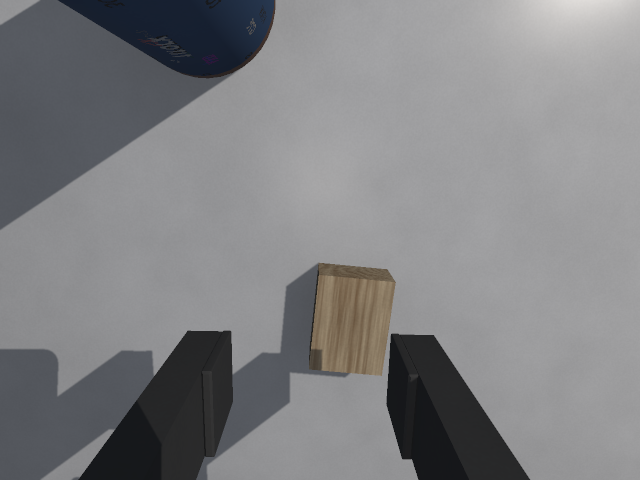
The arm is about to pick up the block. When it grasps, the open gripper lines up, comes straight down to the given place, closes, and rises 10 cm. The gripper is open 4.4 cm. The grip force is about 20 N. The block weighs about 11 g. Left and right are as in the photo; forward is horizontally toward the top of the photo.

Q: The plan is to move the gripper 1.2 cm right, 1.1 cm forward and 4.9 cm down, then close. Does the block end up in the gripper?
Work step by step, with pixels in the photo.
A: Open fingertips: [286, 276] and [396, 279]
Their height above the table: 0.6 cm
Way in: clear.
The fingers overlap it by 1.2 cm from their tips.
Width at the pads: 2.8 cm
Once gripped, the pads press on it head-on.
Weight: about 11 g
Center of mass: [349, 317], 1.4 cm horizontally from the middle of where it's gripped
The pads can hold that.
Answer: Yes

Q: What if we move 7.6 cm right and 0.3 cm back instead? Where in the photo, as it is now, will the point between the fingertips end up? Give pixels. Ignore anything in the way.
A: [575, 376]
